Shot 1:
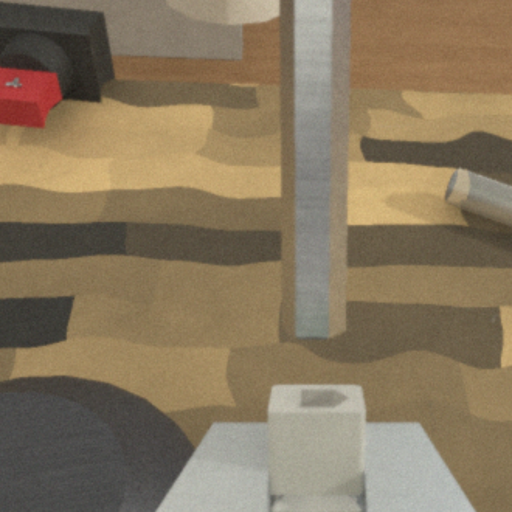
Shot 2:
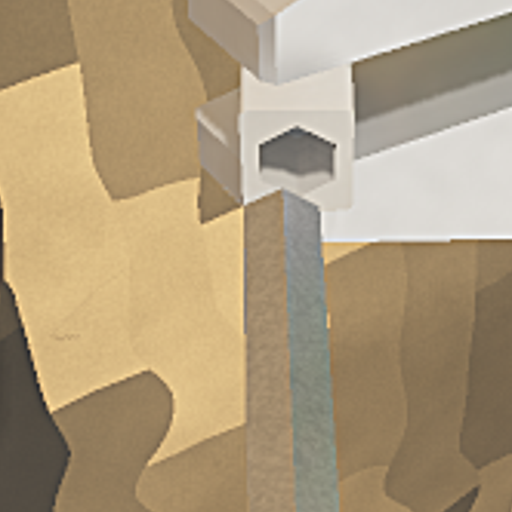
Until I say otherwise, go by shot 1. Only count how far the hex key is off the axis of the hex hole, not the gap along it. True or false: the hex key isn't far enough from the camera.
False
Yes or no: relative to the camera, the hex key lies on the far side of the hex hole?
Yes
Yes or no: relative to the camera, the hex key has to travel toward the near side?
Yes
